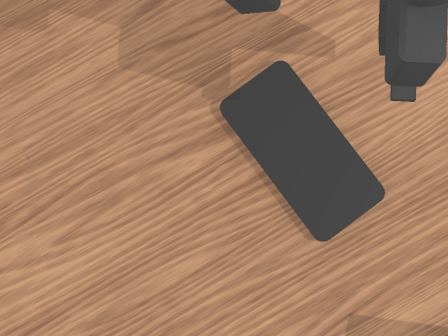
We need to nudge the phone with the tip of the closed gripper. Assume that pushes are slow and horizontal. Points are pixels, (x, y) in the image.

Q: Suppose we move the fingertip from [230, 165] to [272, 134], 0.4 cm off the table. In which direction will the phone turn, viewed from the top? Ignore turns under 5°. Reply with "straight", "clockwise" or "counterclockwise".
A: clockwise
